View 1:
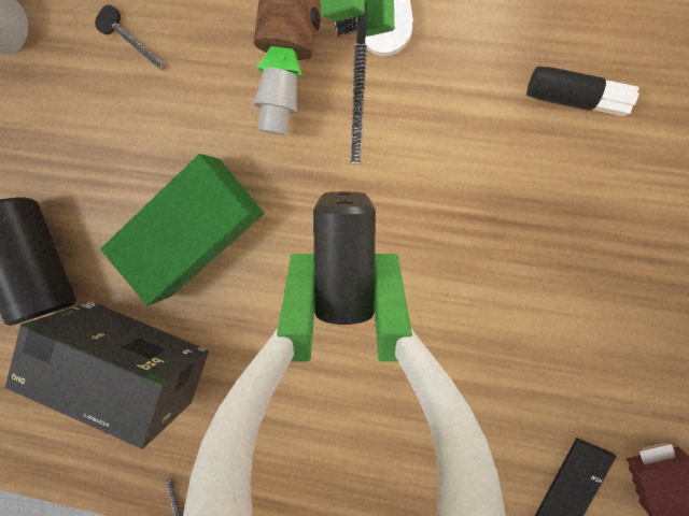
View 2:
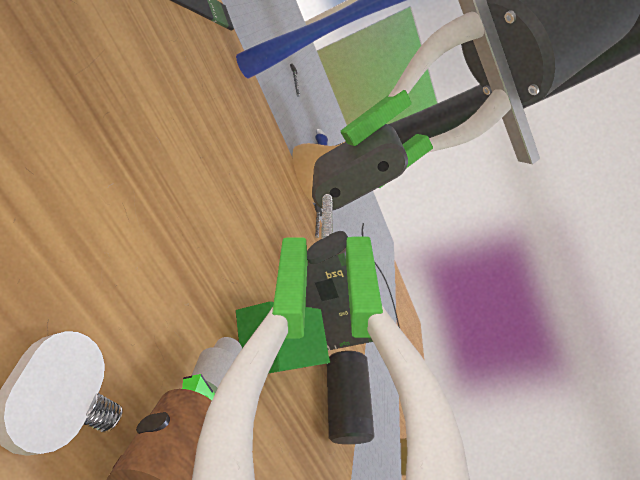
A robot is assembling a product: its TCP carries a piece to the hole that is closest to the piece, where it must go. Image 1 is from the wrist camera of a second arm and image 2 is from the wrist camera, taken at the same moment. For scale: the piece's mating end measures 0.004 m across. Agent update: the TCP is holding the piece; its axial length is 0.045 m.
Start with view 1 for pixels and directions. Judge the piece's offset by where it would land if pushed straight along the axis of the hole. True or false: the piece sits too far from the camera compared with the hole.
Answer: True
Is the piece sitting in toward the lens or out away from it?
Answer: out
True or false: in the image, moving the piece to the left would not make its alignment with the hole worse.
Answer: True
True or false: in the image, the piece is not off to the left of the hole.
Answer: True
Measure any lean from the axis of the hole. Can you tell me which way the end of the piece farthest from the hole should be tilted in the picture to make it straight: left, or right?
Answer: Left
